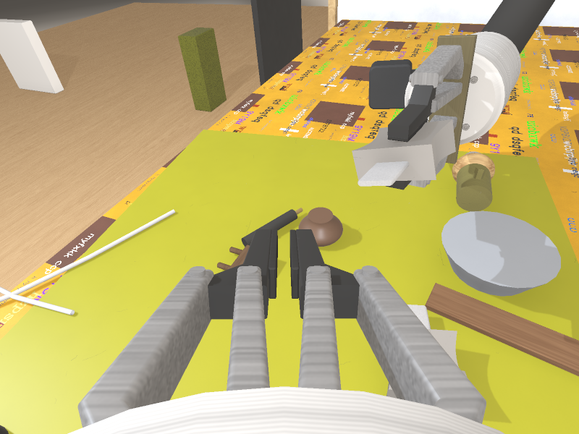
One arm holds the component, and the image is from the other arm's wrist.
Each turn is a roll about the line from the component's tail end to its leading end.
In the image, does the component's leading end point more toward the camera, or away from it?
toward
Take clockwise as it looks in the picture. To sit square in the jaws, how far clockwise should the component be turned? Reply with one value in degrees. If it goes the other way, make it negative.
13
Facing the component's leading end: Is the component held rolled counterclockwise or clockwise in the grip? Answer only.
counterclockwise
